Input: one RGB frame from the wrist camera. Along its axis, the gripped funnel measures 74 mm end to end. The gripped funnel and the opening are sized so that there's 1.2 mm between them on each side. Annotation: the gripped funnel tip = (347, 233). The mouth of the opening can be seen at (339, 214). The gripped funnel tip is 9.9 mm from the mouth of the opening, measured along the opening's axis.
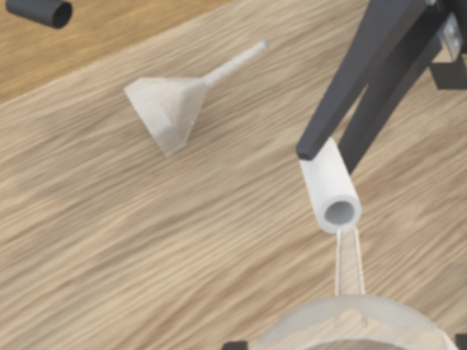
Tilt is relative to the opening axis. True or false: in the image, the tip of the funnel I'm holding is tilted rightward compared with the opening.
True
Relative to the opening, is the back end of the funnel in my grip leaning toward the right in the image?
No
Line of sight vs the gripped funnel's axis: 25°
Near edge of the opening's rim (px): (335, 202)
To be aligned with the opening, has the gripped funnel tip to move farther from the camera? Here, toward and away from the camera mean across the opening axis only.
Yes
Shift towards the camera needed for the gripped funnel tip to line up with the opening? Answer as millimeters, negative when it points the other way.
-2
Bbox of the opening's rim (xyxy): [324, 200, 354, 227]
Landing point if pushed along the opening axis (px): (339, 209)
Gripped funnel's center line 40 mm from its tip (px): (350, 323)
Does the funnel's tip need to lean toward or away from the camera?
It needs to lean toward the camera.
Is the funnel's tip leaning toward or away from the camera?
It's leaning away from the camera.
